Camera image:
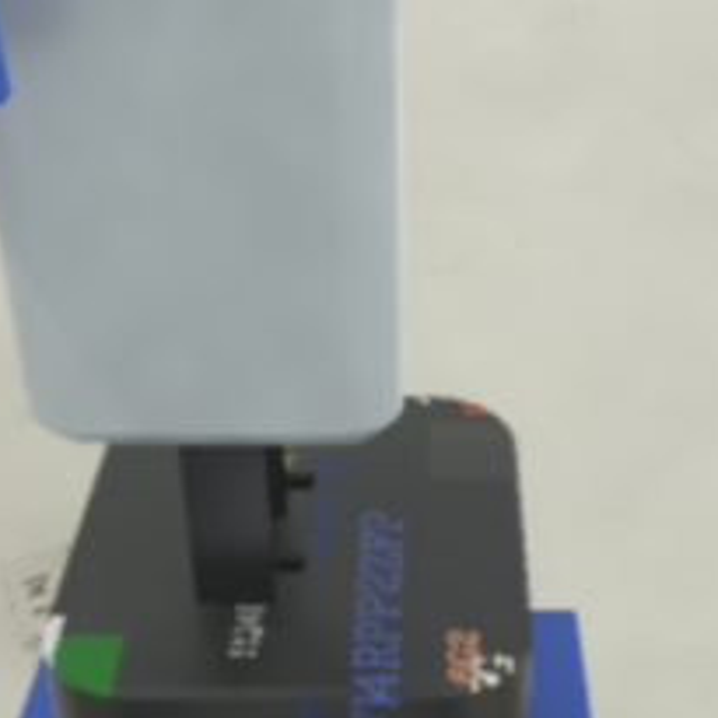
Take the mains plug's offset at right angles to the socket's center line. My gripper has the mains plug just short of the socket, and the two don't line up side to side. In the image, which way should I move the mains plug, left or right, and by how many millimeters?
Right, 2 mm

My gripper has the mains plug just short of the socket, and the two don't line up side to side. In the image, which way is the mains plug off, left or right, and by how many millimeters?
Left, 2 mm

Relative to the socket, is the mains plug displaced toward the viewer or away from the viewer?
Toward the viewer
